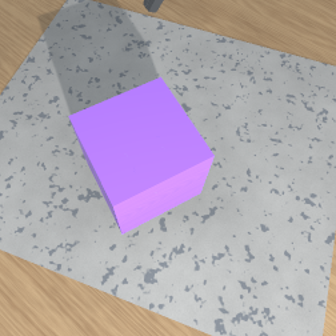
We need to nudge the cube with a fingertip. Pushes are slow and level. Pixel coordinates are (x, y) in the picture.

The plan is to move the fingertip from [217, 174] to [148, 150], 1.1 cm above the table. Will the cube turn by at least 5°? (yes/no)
yes
